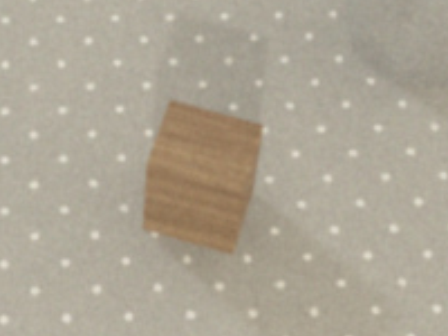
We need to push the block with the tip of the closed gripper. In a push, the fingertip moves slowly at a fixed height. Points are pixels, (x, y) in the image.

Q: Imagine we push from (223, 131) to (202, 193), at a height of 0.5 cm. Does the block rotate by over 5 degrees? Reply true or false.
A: false
